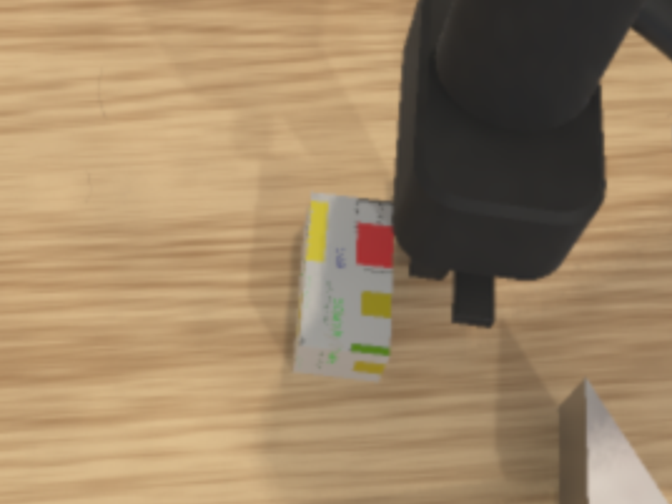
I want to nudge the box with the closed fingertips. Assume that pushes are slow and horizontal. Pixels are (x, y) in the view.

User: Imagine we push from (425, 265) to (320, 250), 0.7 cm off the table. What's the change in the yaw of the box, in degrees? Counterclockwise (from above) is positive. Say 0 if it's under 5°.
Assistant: 43
